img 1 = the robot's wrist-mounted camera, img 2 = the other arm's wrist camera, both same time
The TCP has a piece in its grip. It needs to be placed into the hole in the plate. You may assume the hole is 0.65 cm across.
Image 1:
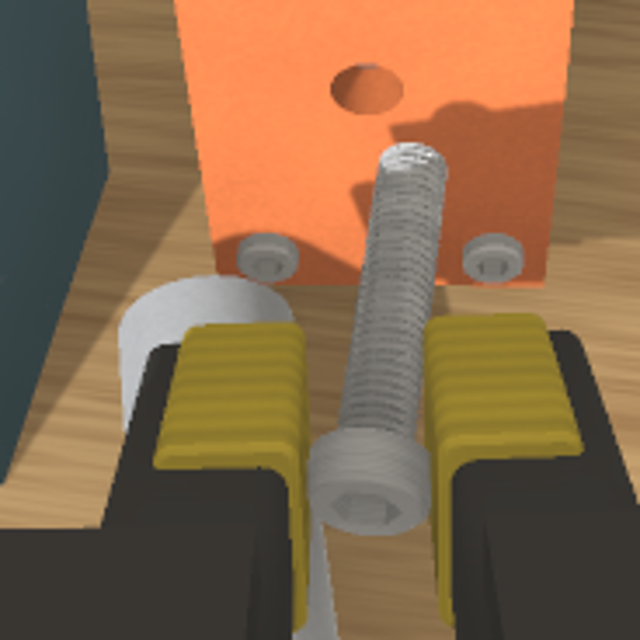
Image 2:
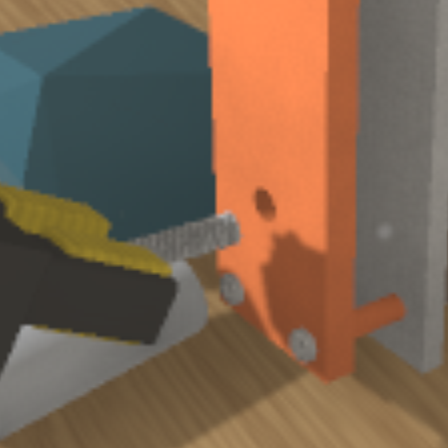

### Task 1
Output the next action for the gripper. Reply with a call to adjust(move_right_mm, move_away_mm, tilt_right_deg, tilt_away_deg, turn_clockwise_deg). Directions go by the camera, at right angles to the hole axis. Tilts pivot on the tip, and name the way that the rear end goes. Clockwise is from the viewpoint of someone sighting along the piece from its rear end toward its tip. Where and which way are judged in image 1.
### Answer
adjust(-4.0, 0.7, 6, 0, 0)
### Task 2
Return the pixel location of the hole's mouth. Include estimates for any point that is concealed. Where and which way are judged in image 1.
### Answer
x=367, y=90
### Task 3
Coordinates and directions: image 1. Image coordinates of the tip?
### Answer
x=413, y=164
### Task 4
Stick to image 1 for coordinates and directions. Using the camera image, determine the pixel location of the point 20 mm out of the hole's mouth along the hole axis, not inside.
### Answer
x=362, y=268
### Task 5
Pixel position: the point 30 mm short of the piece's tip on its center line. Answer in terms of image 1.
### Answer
x=370, y=471
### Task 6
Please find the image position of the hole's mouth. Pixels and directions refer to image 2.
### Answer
x=265, y=205
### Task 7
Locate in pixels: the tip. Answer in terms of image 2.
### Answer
x=233, y=227
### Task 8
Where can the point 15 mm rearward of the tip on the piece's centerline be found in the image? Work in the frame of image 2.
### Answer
x=154, y=251
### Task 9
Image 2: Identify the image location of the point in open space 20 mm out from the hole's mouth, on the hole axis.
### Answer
x=168, y=240
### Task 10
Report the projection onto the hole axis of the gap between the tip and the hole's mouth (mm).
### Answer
9.4 mm
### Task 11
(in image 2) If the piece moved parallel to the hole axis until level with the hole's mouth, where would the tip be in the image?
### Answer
x=278, y=211
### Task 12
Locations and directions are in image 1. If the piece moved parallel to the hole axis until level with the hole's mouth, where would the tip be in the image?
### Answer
x=412, y=84
